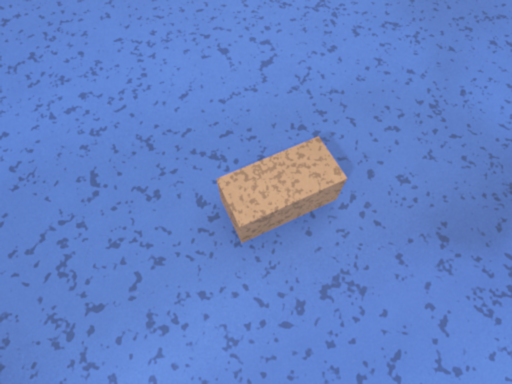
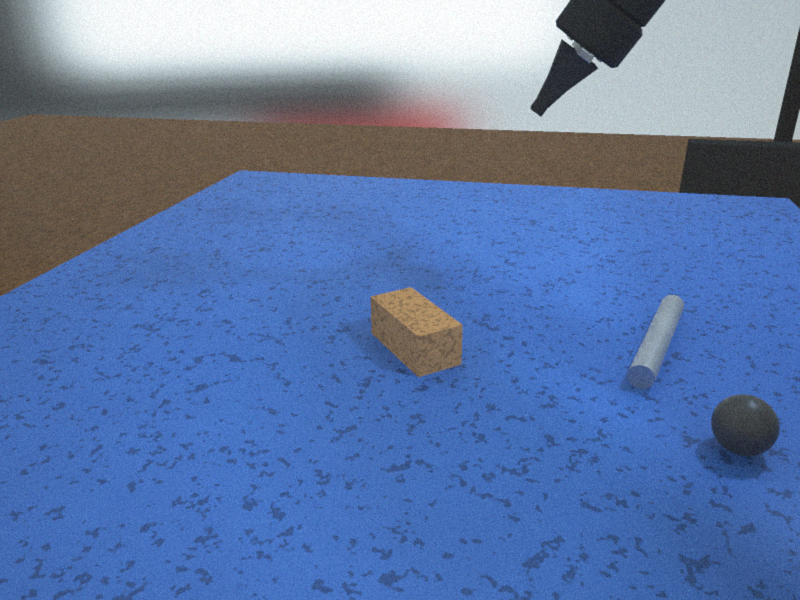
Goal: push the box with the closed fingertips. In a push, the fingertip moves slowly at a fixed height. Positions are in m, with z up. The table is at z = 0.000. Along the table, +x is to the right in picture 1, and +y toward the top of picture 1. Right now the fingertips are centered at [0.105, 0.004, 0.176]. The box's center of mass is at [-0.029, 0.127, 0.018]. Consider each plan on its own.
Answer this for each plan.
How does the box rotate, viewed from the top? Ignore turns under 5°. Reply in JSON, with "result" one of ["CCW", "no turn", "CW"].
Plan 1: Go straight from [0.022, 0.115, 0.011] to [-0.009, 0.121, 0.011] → {"result": "CCW"}
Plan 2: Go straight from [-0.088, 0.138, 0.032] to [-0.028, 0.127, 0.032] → {"result": "CCW"}
